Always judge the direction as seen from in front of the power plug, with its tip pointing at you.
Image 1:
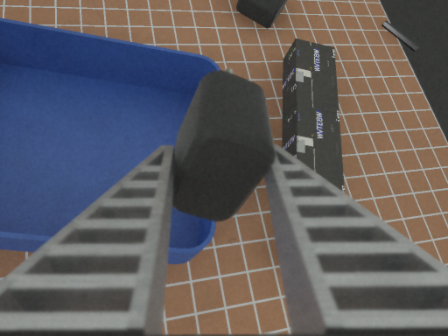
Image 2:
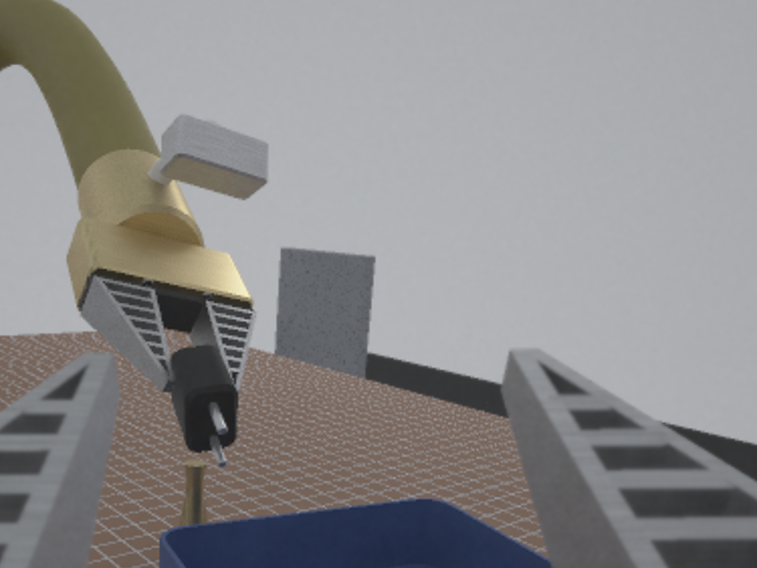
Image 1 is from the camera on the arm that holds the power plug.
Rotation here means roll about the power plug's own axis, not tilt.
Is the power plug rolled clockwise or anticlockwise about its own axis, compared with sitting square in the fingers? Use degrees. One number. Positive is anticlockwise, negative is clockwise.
+22.3

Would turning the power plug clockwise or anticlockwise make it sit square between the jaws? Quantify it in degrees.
22.3° clockwise
